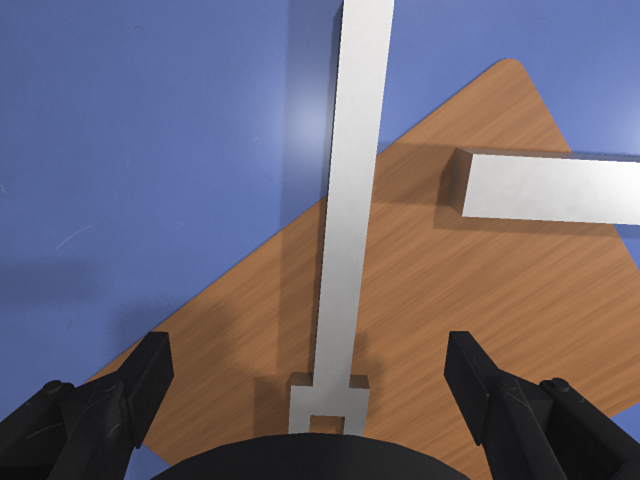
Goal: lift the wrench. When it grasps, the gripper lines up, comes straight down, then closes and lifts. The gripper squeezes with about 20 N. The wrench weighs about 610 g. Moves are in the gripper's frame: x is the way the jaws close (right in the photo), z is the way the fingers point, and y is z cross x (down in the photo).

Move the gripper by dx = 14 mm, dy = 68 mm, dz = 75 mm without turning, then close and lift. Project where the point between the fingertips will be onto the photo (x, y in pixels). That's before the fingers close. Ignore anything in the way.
(333, 374)

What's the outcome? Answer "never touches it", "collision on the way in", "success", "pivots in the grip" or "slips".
pivots in the grip

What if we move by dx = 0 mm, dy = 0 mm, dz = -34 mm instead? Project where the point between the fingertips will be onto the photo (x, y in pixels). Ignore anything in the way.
(309, 426)

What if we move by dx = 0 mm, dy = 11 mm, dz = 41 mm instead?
(310, 320)

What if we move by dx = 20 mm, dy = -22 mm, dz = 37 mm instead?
(356, 258)

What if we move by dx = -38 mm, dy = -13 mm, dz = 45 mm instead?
(228, 269)
